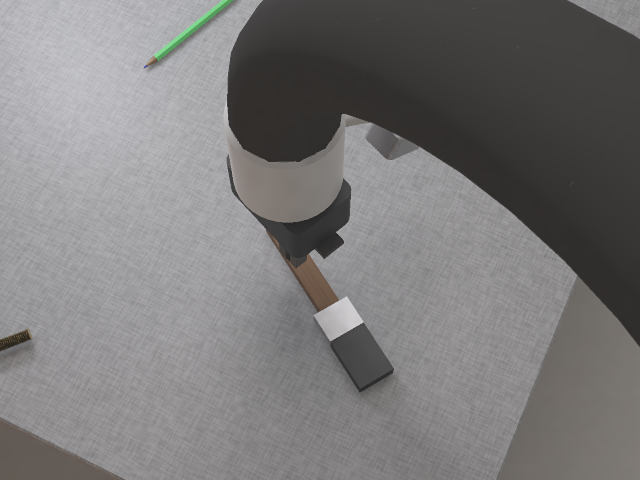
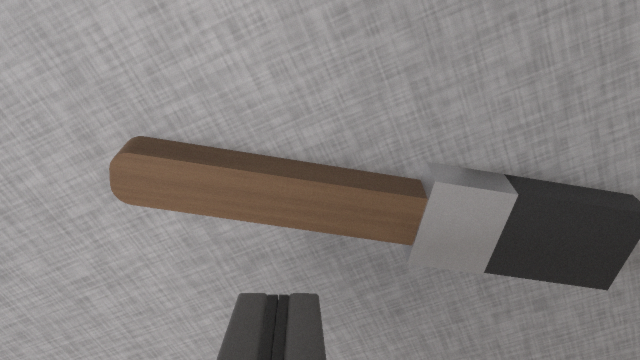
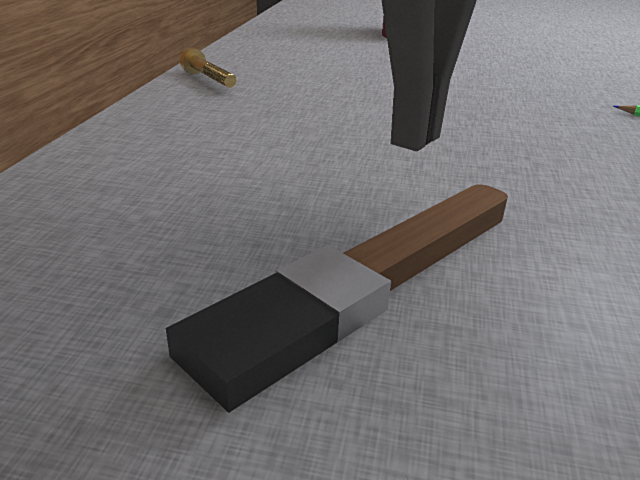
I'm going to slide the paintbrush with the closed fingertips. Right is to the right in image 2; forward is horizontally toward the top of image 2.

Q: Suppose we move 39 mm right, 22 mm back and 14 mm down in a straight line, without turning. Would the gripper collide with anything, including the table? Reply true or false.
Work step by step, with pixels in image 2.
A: Path of the gripper's tip: (279, 311) to (415, 331)
Height above the table: 47 mm to 33 mm
Nothing is in the way.
Answer: false
